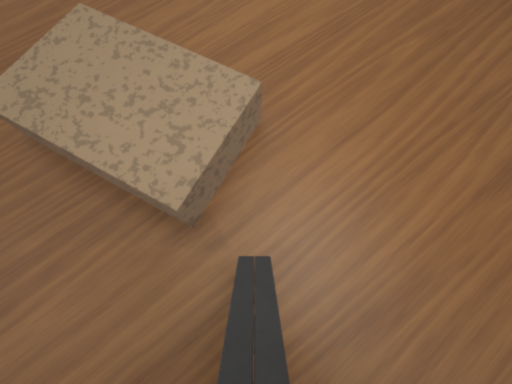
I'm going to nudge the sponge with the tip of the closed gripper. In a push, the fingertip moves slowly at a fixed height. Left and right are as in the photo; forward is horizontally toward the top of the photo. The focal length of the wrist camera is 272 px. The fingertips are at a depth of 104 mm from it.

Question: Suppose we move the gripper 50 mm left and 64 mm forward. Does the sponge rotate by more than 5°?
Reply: No

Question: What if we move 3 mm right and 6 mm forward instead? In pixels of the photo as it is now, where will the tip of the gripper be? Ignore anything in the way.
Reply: (262, 252)
